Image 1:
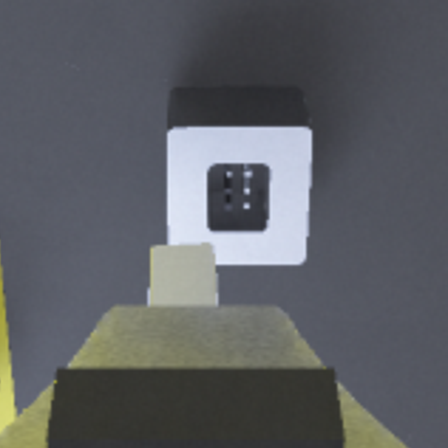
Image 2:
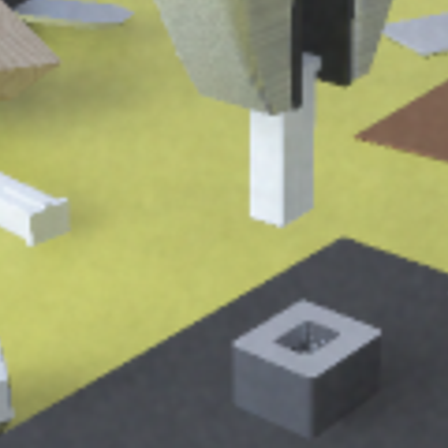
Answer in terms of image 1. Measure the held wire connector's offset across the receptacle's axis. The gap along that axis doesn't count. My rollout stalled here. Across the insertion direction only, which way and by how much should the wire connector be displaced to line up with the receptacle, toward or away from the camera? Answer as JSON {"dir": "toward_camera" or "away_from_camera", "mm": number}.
{"dir": "away_from_camera", "mm": 2}
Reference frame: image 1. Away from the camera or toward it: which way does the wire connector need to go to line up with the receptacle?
away
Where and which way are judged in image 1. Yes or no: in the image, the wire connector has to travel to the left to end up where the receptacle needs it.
No
